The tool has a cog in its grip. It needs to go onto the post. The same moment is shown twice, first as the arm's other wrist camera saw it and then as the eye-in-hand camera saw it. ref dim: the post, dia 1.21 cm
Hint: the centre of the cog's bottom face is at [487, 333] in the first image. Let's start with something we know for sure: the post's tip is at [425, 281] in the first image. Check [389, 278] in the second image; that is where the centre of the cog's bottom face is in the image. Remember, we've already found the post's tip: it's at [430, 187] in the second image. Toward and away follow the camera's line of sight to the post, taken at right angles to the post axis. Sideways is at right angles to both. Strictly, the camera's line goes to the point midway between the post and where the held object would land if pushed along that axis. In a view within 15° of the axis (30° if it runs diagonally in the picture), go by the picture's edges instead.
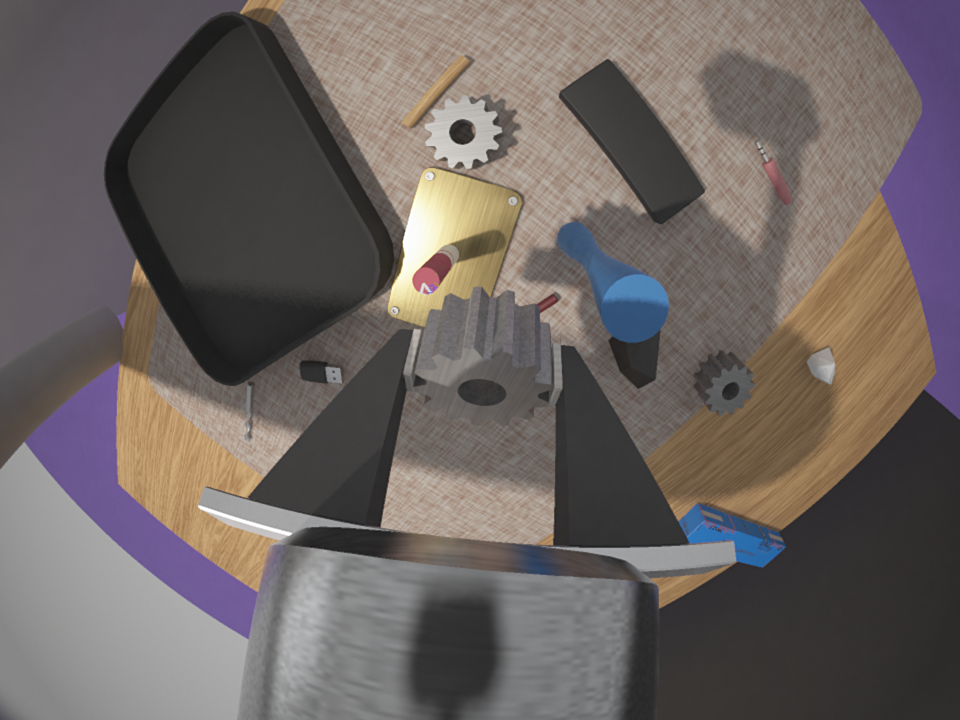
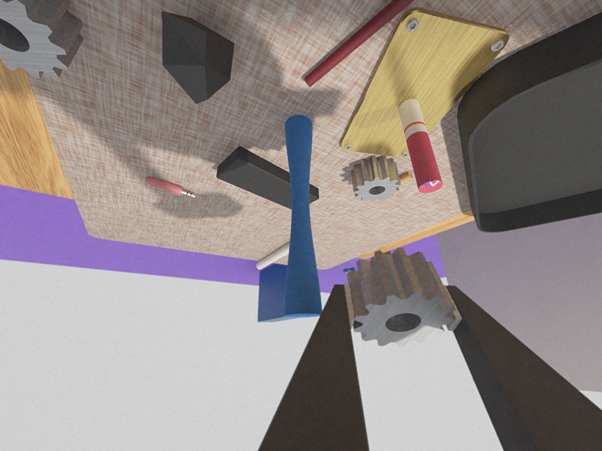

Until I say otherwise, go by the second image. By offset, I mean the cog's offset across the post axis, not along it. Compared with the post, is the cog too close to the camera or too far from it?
Too close
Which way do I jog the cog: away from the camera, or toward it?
away
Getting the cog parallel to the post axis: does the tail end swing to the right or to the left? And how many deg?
left, 9°
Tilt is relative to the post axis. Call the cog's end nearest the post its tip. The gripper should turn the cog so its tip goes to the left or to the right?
So the tip goes to the right.
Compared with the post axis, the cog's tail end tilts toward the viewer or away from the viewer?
toward
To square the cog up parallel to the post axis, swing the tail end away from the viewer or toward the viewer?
away
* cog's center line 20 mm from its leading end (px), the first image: [482, 387]
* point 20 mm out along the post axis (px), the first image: [414, 294]
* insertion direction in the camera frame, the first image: [0.09, -0.44, 0.90]
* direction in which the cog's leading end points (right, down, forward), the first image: [0.09, -0.79, 0.61]
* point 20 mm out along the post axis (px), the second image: [439, 220]
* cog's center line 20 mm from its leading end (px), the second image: [401, 318]
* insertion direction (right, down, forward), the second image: [-0.02, -0.91, 0.42]
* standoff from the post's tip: 48.8 mm
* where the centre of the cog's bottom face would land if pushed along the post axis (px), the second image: [374, 187]
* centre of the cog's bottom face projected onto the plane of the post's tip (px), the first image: [496, 290]
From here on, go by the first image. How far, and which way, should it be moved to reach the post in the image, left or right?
28.5 mm left
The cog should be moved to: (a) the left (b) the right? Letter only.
a
